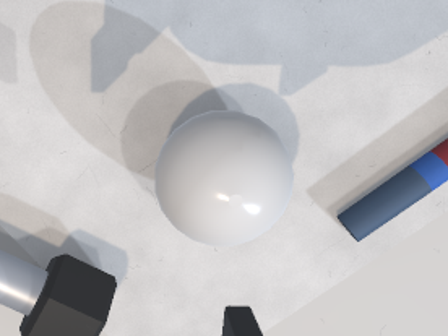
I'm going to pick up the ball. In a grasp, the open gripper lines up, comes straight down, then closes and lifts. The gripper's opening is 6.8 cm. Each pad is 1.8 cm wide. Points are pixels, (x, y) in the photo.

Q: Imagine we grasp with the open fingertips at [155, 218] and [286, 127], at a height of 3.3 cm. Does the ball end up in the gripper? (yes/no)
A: yes
